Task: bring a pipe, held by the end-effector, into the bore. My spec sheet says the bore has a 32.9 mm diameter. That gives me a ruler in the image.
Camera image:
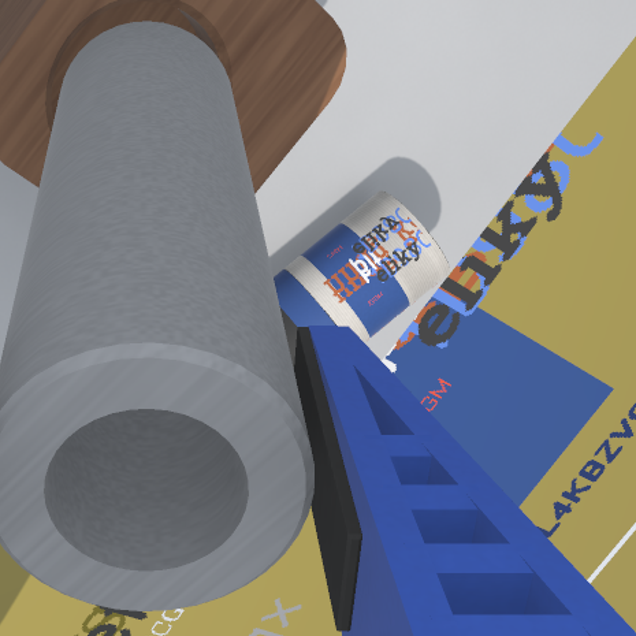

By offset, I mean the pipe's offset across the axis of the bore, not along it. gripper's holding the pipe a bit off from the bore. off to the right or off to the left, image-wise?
to the left
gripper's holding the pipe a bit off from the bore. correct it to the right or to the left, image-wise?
to the right
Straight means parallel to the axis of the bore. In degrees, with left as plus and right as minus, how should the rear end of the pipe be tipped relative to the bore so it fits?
-19.9°
